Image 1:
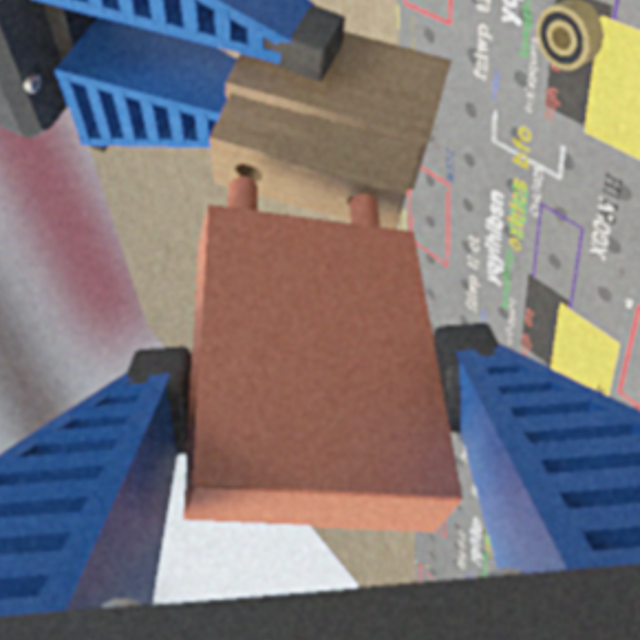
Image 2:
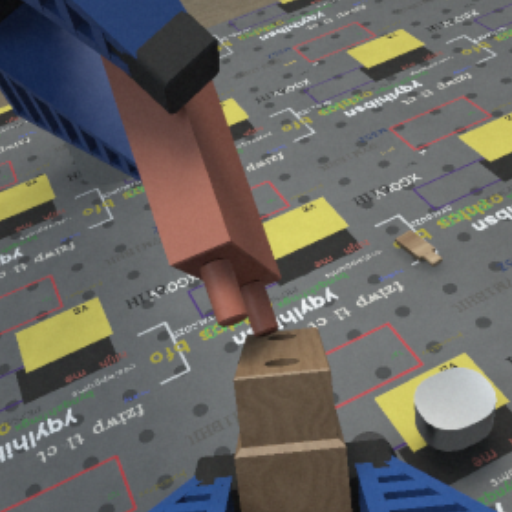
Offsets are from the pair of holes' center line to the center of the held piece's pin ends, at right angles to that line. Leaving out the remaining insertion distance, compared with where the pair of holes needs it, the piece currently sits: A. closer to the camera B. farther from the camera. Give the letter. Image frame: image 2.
B

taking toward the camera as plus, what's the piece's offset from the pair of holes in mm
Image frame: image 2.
-1.3 mm

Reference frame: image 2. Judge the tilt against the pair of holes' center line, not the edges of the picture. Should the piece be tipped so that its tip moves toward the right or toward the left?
Its tip should move toward the left.

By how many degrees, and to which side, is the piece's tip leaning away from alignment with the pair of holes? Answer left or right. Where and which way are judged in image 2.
12.4 degrees, right

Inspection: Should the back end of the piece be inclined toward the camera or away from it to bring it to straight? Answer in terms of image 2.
The back end should be inclined 19.7° toward the camera.

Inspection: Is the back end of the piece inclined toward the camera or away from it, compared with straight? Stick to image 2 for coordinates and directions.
The back end is inclined 19.7° away from the camera.

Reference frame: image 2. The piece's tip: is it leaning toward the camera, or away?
toward

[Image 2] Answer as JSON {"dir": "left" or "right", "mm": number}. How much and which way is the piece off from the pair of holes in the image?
{"dir": "left", "mm": 6.0}

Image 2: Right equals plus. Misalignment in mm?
-6.0 mm

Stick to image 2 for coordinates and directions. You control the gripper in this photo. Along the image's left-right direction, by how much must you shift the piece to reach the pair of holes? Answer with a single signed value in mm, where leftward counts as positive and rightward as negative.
-6.0 mm
